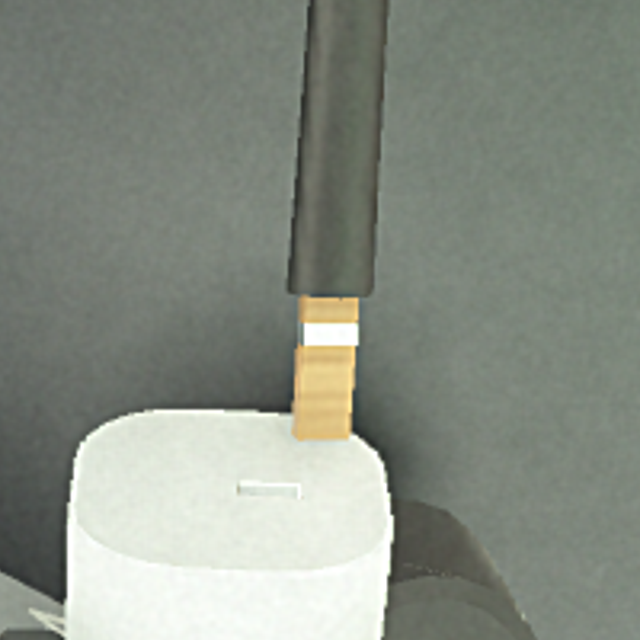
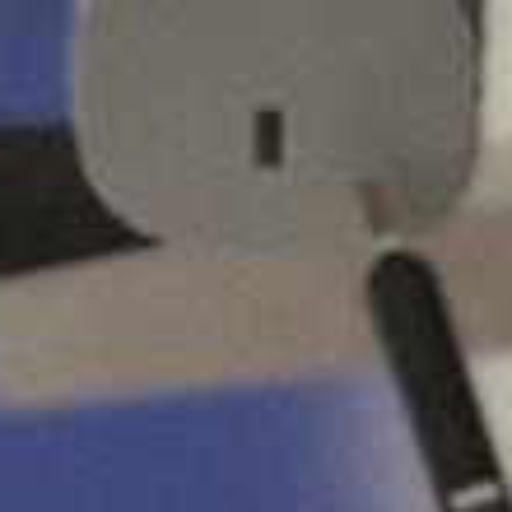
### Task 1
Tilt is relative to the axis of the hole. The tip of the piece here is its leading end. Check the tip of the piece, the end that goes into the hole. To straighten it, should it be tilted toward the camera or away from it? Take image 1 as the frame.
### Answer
Away from it
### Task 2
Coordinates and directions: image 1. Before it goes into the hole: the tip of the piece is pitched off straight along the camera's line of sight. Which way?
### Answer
Toward the lens
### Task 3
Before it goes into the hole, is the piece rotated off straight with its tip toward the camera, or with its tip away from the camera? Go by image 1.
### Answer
It's rotated with its tip toward the camera.
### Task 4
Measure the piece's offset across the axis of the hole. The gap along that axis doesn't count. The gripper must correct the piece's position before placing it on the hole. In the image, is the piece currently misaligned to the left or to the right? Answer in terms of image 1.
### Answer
To the right
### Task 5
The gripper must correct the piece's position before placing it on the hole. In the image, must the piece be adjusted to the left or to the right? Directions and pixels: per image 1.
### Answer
To the left
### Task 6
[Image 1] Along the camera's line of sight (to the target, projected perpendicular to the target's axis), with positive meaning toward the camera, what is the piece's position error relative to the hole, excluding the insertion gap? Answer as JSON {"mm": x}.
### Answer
{"mm": -6.2}
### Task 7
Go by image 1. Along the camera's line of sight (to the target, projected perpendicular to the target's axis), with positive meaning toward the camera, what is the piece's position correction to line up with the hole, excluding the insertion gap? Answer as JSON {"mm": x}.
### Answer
{"mm": 6.2}
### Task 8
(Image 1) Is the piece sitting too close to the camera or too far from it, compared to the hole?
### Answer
Too far
